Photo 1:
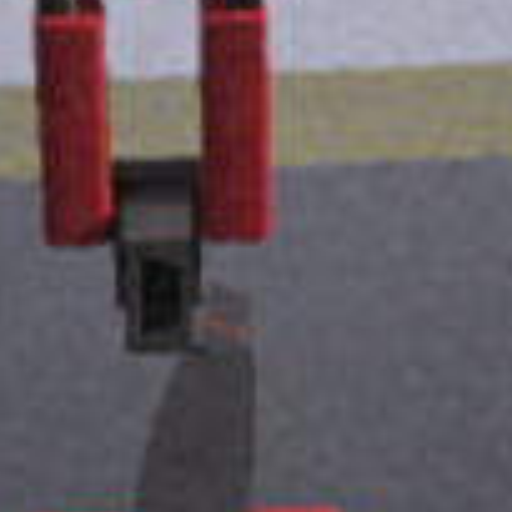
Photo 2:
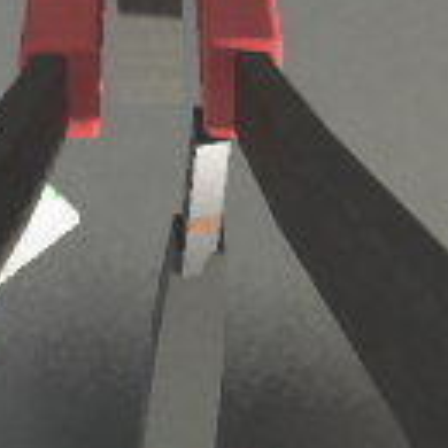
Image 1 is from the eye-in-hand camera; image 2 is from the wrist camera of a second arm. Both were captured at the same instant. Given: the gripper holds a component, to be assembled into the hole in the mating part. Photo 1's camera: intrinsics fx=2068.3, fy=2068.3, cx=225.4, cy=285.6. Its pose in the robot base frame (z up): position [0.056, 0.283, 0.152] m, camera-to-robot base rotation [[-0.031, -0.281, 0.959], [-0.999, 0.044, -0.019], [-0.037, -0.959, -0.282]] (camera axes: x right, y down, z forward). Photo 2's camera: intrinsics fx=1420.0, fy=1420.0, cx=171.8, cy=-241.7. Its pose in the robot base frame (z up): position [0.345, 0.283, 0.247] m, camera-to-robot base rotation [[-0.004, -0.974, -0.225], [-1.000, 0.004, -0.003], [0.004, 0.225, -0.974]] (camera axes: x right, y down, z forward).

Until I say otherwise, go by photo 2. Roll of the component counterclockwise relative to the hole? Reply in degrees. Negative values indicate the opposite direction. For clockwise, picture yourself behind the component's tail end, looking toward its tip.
0
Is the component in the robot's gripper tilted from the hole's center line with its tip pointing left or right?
right
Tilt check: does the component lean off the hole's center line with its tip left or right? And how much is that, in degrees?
5 degrees right
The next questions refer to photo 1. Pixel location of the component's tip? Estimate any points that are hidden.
[230, 321]
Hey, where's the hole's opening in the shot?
[158, 297]
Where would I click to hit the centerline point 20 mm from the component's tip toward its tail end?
[217, 400]
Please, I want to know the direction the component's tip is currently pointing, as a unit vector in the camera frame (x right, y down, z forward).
[0.06, -0.36, 0.93]
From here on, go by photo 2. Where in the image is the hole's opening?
[150, 73]
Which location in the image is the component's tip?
[211, 126]
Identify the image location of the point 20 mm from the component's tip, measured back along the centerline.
[195, 263]
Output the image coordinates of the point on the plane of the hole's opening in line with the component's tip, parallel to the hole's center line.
[212, 72]
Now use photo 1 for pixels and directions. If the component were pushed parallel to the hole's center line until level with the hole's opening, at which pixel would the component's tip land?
[227, 294]
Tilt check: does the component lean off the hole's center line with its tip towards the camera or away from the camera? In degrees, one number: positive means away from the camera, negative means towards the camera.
1
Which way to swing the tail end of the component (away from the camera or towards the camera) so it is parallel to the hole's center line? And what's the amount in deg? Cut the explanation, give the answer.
1 degree away
